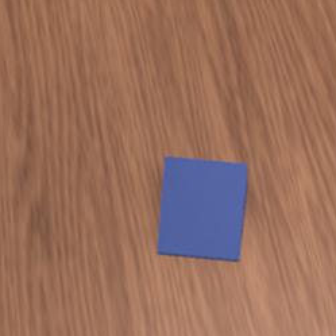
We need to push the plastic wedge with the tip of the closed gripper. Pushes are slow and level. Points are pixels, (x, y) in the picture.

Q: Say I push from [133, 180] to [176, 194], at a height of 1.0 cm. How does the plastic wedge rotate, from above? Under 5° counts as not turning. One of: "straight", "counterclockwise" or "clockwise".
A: straight
